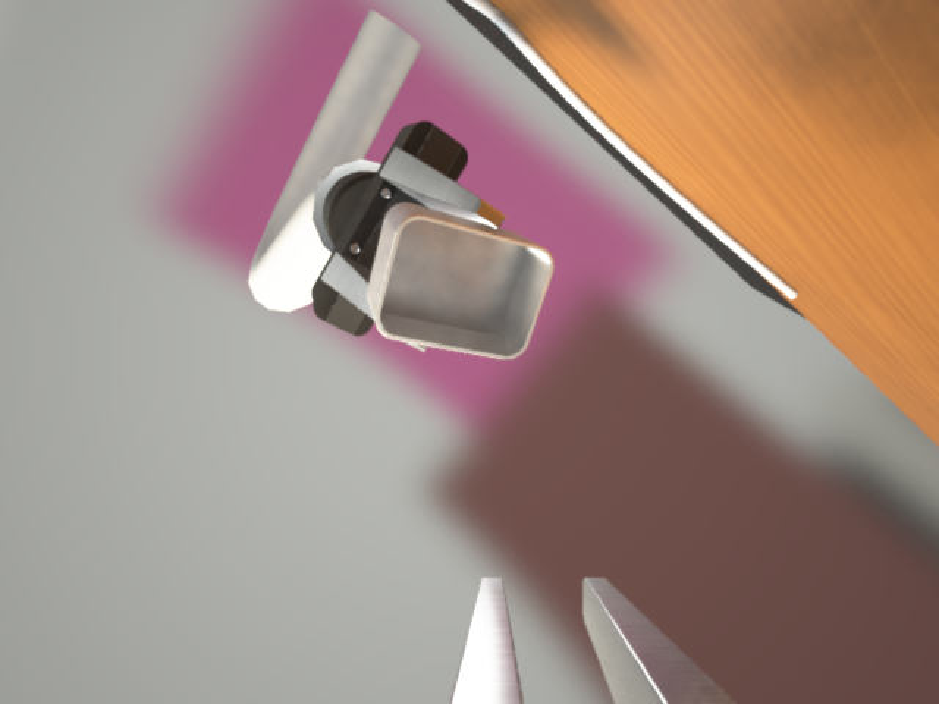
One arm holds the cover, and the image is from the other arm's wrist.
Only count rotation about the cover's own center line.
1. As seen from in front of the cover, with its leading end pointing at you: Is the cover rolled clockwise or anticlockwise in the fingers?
Anticlockwise

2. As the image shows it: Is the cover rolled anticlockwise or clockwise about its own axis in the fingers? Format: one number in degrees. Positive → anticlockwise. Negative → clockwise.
17
